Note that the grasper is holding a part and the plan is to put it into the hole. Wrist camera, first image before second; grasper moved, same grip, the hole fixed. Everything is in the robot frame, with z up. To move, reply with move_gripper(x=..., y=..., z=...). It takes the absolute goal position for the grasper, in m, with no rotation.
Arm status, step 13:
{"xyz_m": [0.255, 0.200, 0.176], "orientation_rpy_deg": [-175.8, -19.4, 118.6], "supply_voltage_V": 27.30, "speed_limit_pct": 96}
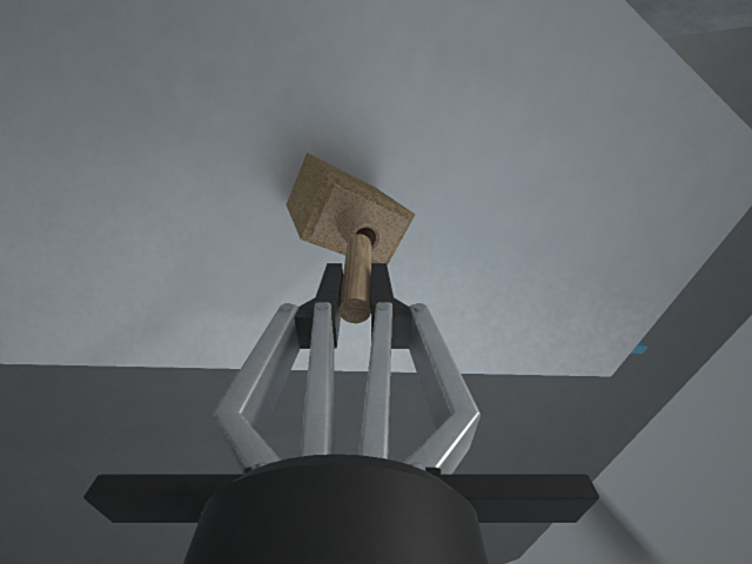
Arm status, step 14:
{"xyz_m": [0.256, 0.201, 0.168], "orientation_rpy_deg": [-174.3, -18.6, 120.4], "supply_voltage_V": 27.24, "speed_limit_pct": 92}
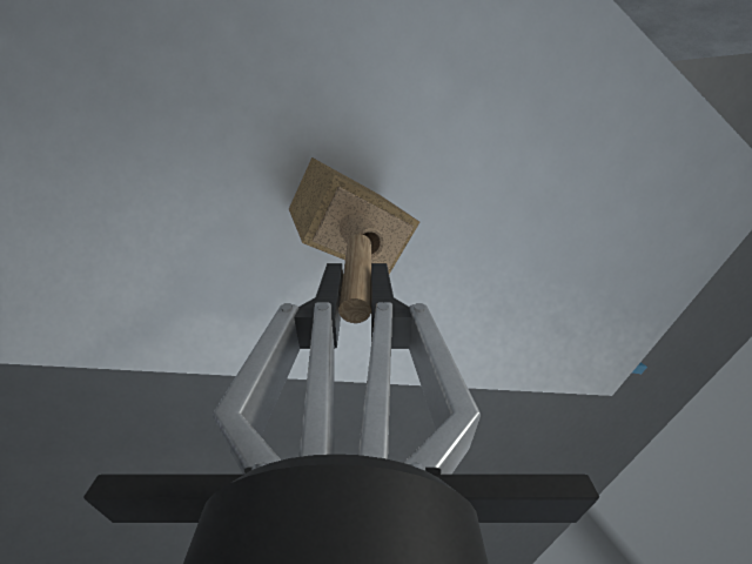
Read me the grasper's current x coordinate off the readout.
0.256 m

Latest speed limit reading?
92%

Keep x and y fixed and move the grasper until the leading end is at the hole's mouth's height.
move_gripper(x=0.256, y=0.201, z=0.165)
